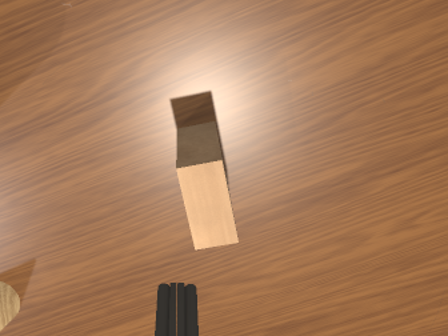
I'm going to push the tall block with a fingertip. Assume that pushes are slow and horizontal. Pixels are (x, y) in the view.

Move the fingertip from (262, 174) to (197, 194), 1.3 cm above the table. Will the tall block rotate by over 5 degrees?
Yes.
